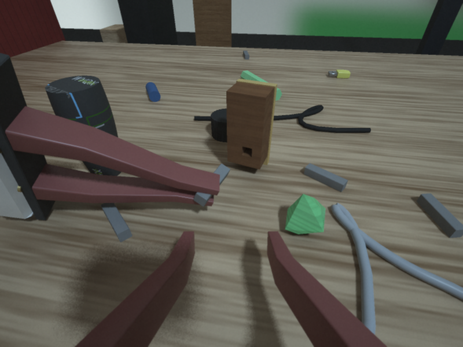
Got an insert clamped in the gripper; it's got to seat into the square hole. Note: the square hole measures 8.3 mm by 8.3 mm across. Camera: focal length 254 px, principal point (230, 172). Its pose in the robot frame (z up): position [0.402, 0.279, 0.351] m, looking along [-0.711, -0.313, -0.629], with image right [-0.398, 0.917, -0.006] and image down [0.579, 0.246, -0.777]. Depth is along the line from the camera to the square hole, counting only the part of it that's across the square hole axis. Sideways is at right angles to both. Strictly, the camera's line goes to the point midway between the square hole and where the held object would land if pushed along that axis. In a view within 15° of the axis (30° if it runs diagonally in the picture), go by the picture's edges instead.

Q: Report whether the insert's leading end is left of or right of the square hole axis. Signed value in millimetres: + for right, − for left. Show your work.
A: Leading end at (224, 169), square hole at (246, 151)
Gap along the axis ≈ 28.4 mm
Pushed straight in, it lands at (239, 149)
Its miss has a component of 7.9 px left
Scale that way ≈ 1.27 px/mm
Offset = 7.9 / 1.27 = 6.2 mm
Answer: -6.2
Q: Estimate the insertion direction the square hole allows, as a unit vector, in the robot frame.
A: [-1.00, 0.00, 0.00]
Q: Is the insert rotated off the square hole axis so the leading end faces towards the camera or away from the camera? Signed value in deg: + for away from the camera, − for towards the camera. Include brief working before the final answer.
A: If it were straight, the insert would be seen about 45° from end-on
It's seen about 48° from end-on
Its tail end leans 48 - 45 = 3° away from the camera, so its leading end points towards the camera
Answer: -3
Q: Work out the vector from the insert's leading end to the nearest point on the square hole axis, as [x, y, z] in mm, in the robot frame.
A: [0.0, 6.6, -0.8]
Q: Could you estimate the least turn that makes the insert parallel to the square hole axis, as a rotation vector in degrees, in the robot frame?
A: [0, -2, 3]
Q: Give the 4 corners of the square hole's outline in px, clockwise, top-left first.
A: (242, 146), (252, 148), (251, 157), (241, 155)
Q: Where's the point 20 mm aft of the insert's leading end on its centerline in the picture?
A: (210, 187)
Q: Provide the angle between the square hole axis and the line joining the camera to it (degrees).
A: 39
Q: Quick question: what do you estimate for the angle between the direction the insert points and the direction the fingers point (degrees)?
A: 61
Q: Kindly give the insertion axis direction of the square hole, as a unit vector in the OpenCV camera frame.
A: [0.40, -0.58, 0.71]
